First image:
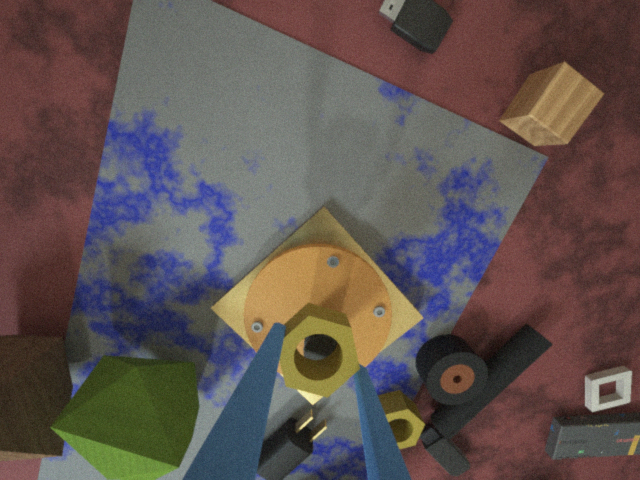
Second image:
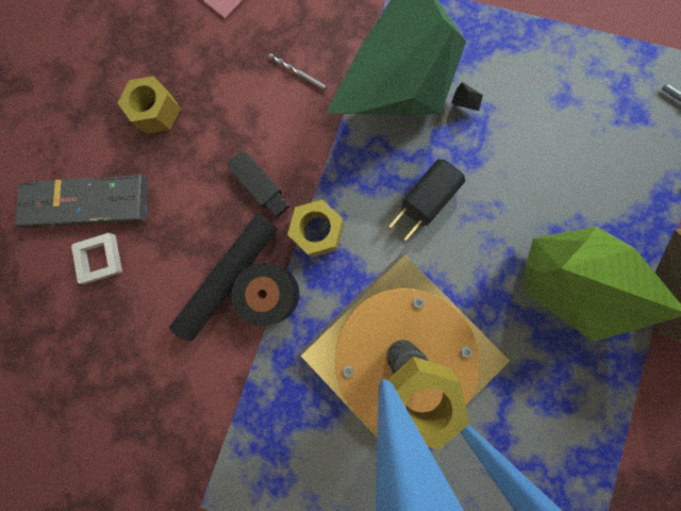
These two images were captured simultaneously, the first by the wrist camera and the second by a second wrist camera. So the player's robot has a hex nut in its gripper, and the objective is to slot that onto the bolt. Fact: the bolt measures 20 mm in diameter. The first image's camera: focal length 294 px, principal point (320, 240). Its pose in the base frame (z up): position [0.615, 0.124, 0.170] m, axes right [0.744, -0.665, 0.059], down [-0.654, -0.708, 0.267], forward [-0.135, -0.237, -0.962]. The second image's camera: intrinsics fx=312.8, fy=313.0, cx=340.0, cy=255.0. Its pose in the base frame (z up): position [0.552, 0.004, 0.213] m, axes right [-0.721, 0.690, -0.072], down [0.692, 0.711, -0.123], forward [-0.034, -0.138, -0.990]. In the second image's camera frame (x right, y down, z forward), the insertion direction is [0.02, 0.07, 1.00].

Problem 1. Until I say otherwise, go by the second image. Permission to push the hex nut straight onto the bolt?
Not yet. Swing the hex nut's back end 3° right and 6° toward the top of the picture, pivoting on its leading end. Move the hex nut 3.5 mm left and 9.5 mm toward the top of the picture. Then guide it straight on.
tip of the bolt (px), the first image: (323, 353)
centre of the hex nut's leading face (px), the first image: (316, 339)
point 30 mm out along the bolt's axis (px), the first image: (324, 399)
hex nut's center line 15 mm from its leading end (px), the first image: (318, 355)
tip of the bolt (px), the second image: (413, 370)
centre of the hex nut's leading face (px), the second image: (421, 392)
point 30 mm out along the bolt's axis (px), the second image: (428, 392)
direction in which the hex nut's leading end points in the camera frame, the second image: [0.07, -0.04, 1.00]
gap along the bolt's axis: 2.8 mm
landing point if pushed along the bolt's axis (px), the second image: (420, 390)
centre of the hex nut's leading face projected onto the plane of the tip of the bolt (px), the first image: (316, 336)
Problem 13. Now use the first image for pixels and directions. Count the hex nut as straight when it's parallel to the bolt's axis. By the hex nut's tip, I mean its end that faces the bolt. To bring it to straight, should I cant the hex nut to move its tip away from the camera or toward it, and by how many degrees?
Tip toward the camera, 6°
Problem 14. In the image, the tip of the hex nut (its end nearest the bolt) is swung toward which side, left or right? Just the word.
left
